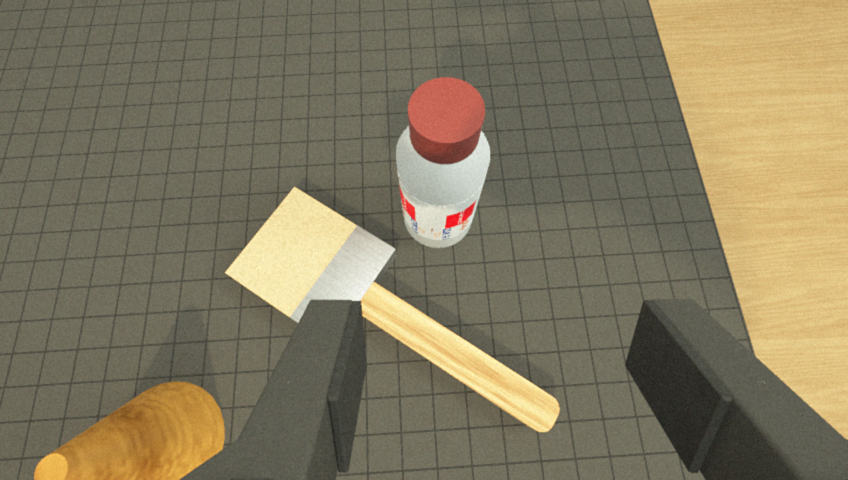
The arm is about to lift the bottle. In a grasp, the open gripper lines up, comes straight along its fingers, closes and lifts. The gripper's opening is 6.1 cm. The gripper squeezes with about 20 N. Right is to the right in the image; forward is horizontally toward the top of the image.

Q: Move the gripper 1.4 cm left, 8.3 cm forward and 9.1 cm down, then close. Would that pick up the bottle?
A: Yes

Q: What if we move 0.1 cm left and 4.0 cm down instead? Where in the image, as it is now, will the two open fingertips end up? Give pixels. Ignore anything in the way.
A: [379, 345] and [570, 345]

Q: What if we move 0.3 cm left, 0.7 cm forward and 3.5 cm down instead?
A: [370, 322] and [565, 322]

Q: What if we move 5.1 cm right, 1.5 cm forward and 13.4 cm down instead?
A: [492, 330] and [604, 330]

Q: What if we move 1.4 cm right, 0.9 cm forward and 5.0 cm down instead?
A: [425, 319] and [600, 319]
